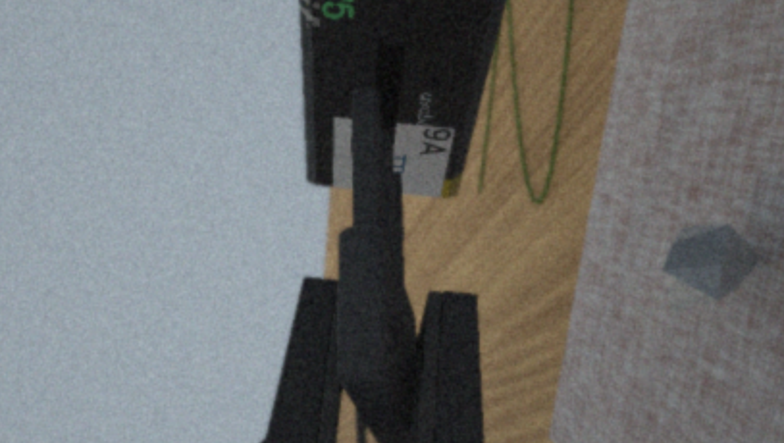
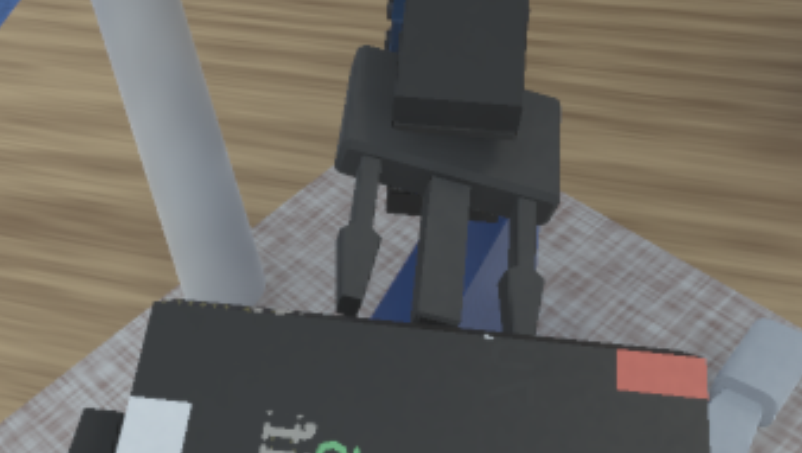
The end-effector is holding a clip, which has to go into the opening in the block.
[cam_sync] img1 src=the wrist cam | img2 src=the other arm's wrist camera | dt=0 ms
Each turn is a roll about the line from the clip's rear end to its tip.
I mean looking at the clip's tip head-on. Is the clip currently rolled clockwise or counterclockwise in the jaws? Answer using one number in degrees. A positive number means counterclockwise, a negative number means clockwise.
-13
